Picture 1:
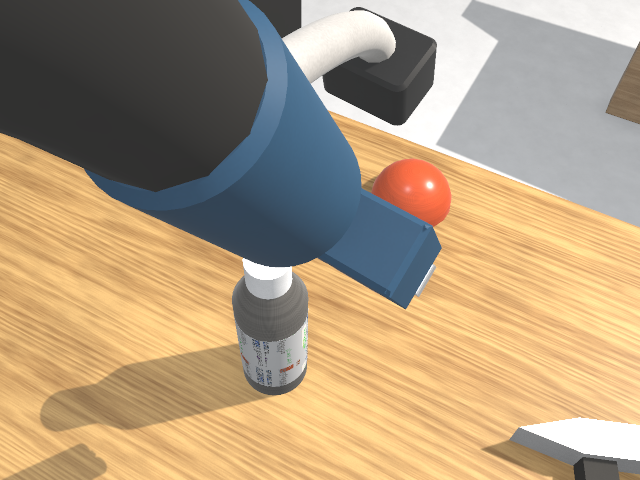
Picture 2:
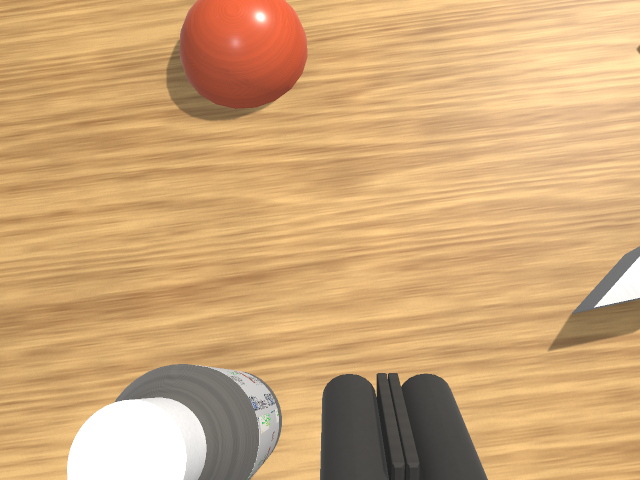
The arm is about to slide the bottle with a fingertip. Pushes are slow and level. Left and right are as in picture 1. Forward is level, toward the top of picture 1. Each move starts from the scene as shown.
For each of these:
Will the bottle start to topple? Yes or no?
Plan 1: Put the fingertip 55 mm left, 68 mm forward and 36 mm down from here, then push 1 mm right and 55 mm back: Yes
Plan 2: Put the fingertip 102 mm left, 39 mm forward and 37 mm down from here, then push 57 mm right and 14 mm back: Yes
